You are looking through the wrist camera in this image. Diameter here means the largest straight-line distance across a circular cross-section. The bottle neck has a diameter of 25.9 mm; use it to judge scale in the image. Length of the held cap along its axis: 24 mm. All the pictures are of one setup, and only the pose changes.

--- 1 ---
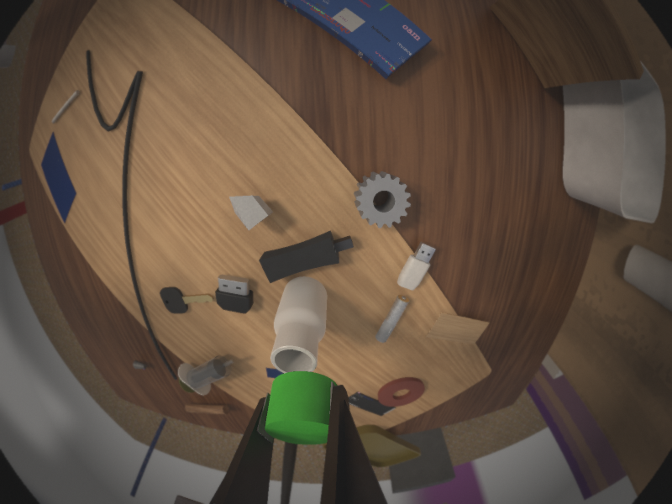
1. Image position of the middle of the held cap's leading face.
(305, 388)
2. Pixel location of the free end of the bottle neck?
(293, 362)
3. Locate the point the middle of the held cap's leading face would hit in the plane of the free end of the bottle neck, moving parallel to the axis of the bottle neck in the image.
(308, 357)
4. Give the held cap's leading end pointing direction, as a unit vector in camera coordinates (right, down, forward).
[-0.03, -0.44, 0.90]
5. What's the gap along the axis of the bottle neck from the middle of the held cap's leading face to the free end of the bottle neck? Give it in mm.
20.8 mm

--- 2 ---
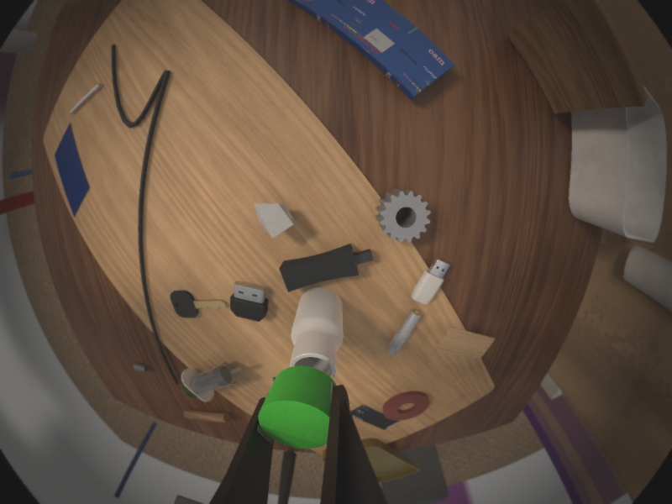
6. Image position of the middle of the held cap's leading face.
(305, 391)
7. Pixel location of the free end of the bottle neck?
(312, 370)
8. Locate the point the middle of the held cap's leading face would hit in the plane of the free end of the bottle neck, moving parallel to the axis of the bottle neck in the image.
(309, 362)
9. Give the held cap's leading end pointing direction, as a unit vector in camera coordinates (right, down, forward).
[0.06, -0.13, 0.99]
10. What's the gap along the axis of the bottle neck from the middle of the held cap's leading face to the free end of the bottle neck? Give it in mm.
19.9 mm

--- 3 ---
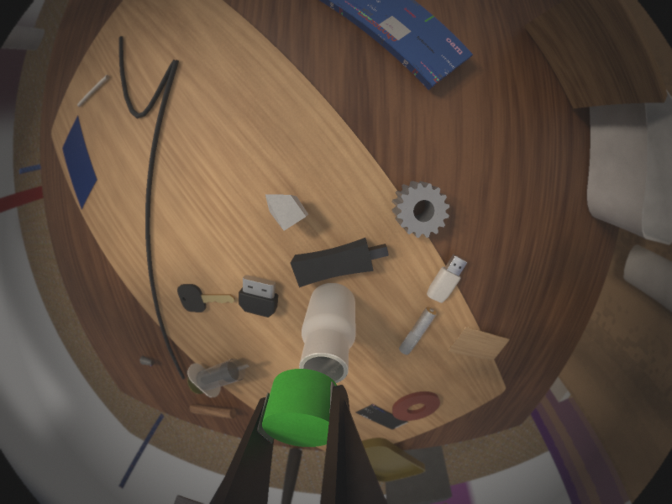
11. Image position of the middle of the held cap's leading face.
(305, 389)
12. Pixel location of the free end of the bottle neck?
(323, 370)
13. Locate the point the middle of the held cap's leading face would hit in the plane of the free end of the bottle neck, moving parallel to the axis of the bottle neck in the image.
(310, 366)
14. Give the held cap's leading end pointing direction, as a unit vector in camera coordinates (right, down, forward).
[0.01, -0.32, 0.95]
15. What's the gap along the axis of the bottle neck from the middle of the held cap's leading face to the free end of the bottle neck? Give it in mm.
15.7 mm

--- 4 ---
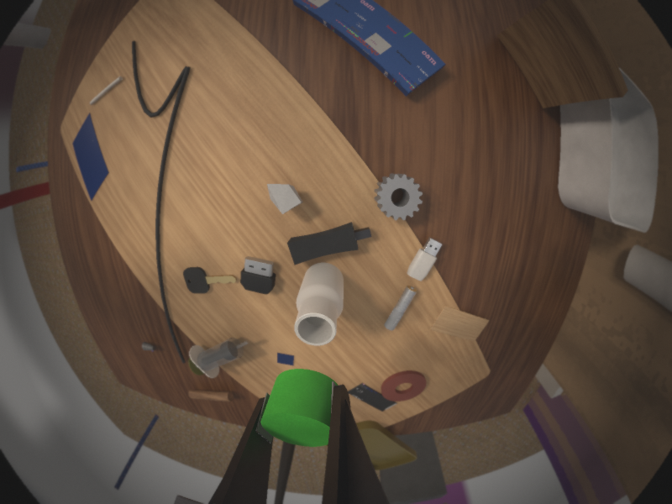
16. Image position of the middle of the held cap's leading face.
(307, 389)
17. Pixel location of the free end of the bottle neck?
(315, 330)
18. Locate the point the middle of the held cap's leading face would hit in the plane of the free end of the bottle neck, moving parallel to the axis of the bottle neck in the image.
(316, 333)
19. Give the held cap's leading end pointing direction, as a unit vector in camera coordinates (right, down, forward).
[0.09, -0.35, 0.93]
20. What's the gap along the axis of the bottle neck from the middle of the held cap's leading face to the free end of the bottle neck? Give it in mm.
44.1 mm

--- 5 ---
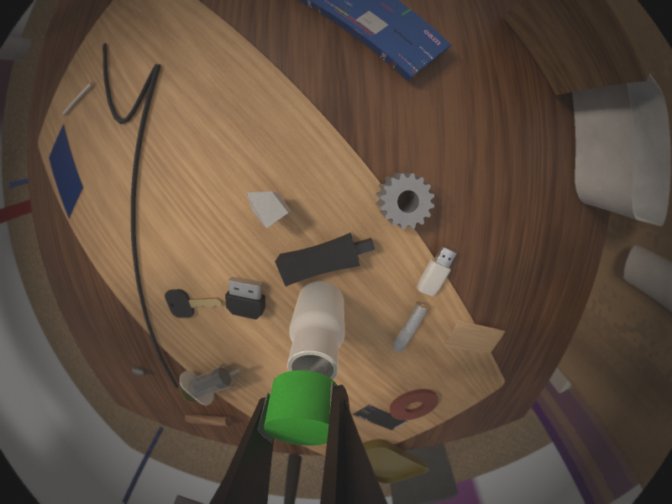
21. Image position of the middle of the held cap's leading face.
(305, 389)
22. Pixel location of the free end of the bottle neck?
(312, 369)
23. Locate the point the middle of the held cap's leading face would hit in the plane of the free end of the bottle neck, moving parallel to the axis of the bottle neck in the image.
(307, 371)
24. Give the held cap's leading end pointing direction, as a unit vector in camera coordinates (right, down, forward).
[-0.01, -0.40, 0.92]
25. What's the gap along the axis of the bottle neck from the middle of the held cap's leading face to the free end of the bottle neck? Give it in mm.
11.8 mm

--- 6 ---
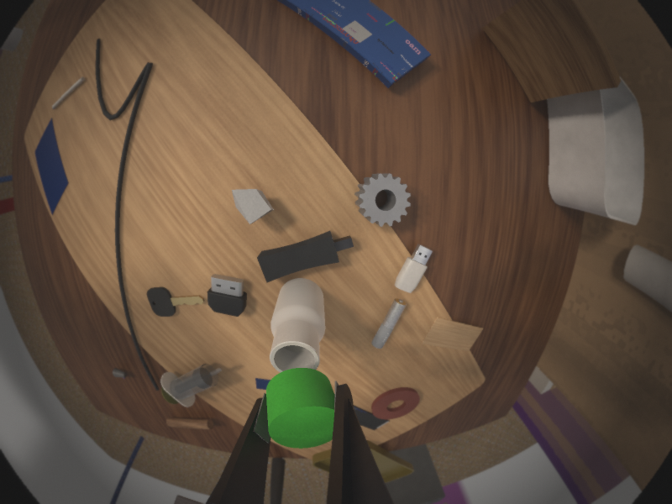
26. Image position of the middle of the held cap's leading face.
(299, 391)
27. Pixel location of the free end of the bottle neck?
(294, 360)
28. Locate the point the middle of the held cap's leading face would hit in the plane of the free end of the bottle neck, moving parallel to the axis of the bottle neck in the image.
(300, 369)
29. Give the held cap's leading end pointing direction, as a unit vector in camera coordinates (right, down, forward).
[-0.25, -0.21, 0.94]
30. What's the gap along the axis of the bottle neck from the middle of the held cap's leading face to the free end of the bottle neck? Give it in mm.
15.4 mm

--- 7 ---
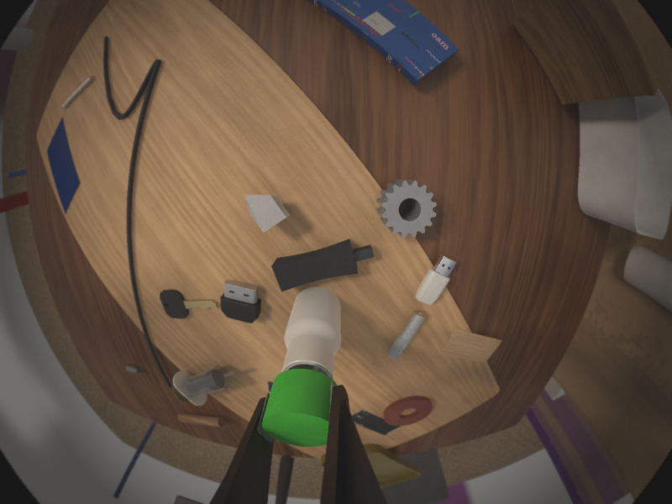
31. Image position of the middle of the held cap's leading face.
(305, 389)
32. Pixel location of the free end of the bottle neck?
(307, 378)
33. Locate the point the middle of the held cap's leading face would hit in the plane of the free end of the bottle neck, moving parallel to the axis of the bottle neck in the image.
(307, 378)
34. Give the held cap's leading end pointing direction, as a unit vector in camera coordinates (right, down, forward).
[0.01, -0.32, 0.95]
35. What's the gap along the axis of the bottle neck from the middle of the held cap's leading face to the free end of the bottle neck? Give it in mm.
7.5 mm

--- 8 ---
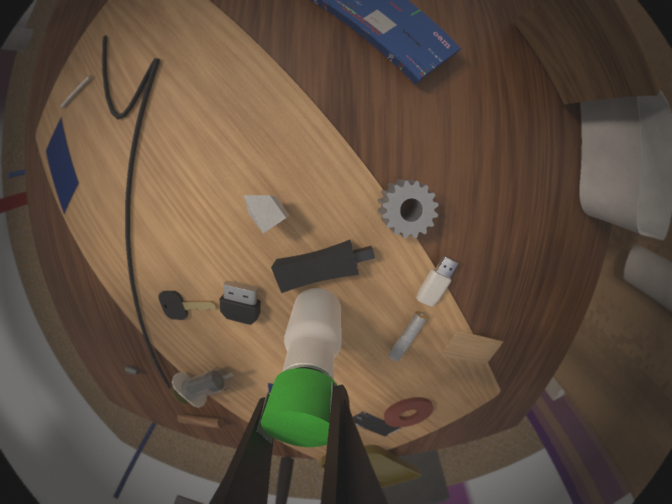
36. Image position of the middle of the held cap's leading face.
(306, 389)
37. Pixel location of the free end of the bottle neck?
(307, 381)
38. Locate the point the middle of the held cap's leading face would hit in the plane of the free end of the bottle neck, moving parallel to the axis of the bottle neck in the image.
(307, 381)
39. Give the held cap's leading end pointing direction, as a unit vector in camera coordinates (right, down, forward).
[0.05, -0.30, 0.95]
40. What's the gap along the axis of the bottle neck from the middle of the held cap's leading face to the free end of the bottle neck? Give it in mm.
5.5 mm
